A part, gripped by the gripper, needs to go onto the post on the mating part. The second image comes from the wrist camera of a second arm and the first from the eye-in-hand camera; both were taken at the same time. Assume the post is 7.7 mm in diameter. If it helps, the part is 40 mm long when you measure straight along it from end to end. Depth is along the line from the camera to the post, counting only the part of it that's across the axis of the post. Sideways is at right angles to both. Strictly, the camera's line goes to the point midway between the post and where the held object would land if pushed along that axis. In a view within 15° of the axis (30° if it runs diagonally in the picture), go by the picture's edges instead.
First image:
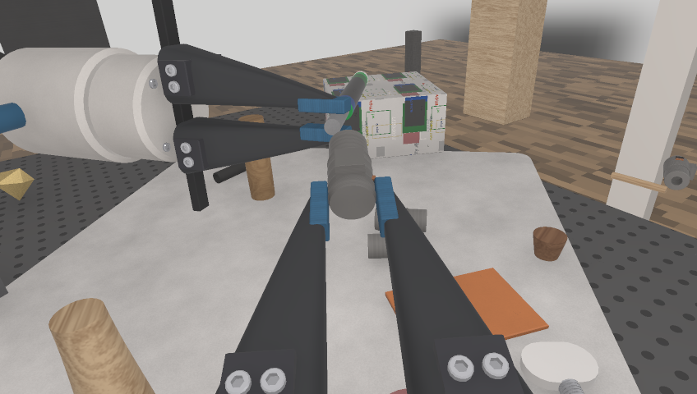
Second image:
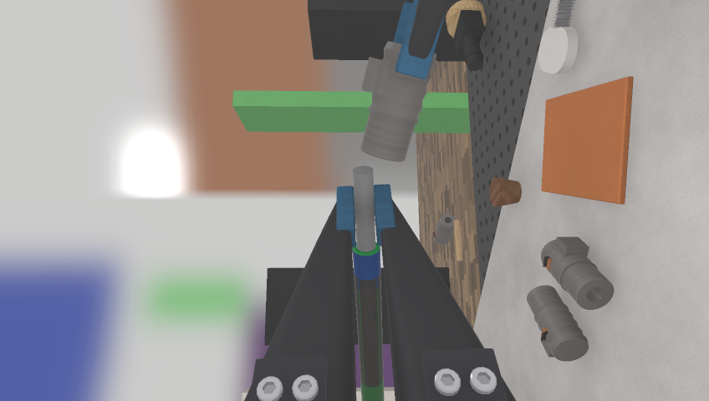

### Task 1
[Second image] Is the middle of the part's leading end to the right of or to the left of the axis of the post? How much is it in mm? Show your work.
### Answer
Leading end at (382, 154), post at (362, 170)
Gap along the axis ≈ 3.0 mm
Pushed straight on, it lands at (382, 161)
Its miss has a component of 20.1 px to the right
Scale that way ≈ 2.63 px/mm
Offset = 20.1 / 2.63 = 7.6 mm
Final answer: Right, 7.6 mm

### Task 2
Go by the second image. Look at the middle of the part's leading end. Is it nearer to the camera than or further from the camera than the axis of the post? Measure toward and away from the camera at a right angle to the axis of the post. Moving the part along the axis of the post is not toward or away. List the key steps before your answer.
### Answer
The second image: leading end at (382, 154), post at (362, 170)
The first image: leading end at (347, 145), post at (332, 127)
Let g be the gap along the axis, d the offset away from the second image's camera, and s the offset to the right in the second image
s ≈ 7.6 mm
In the second image it looks 5.7 mm out along the axis: 0.91 g + 0.4 d - 0.01 s = 5.7
In the first image it looks 10.4 mm across the axis (right is positive): 0.87 d + 0.5 s = 10.4
Solving: g = 3.0 mm, d = 7.6 mm
Final answer: Further

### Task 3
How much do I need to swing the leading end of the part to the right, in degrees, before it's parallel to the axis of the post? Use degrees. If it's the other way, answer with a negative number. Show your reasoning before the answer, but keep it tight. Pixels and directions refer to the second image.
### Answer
Leading end at (382, 154)
20 mm back along its center line: (396, 102)
If it were straight, that would be at (381, 102)
The difference has a component of 15.6 px to the right
At about 2.74 px/mm, that's 15.6 / 2.74 = 5.7 mm
Its tail end leans asin(5.7 / 20) = 17° that way, so its leading end points to the left
Final answer: 17

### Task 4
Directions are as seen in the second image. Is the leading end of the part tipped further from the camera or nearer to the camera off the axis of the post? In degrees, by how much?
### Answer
Nearer, 10 degrees
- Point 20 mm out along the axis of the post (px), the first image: (325, 139)
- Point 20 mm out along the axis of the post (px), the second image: (360, 117)
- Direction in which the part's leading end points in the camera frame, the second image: [-0.24, 0.92, 0.32]
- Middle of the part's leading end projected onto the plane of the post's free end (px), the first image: (348, 143)

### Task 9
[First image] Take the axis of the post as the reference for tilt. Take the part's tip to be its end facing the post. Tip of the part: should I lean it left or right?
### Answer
Right.
